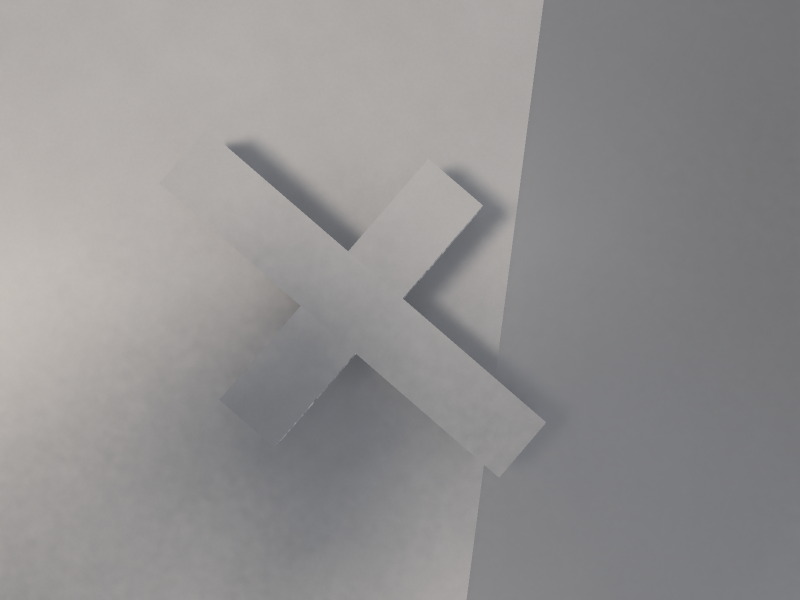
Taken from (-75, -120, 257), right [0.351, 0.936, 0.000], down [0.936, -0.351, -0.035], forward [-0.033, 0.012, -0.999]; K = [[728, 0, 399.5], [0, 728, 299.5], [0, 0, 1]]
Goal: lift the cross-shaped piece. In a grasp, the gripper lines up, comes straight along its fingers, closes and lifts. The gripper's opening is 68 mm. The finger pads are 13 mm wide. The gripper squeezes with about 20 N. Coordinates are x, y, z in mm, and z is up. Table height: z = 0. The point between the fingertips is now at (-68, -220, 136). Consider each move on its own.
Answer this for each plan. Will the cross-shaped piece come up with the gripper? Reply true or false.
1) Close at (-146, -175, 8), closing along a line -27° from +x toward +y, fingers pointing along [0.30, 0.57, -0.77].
false
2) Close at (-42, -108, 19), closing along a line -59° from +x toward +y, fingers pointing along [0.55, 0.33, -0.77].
true
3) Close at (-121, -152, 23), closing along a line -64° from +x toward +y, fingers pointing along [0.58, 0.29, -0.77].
true
